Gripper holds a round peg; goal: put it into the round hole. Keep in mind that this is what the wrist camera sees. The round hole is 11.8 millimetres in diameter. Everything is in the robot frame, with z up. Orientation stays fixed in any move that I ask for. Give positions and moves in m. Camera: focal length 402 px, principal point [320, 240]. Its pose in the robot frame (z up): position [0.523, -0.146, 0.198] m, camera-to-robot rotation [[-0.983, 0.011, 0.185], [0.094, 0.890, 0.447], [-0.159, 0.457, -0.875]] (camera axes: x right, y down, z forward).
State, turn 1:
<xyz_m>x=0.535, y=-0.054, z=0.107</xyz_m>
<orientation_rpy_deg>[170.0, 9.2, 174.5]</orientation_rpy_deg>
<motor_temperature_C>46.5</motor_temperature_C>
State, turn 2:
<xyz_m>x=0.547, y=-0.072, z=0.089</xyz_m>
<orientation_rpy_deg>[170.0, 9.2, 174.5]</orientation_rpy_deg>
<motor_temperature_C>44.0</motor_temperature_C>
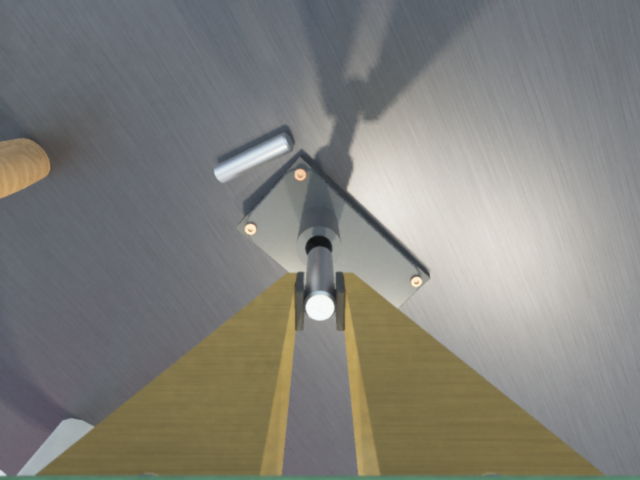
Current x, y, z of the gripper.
x=0.547, y=-0.072, z=0.089
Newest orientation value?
[170.0, 9.2, 174.5]
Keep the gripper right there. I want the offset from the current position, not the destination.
x=0.000, y=0.000, z=0.000
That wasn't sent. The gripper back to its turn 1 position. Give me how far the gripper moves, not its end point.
x=-0.012, y=0.018, z=0.018
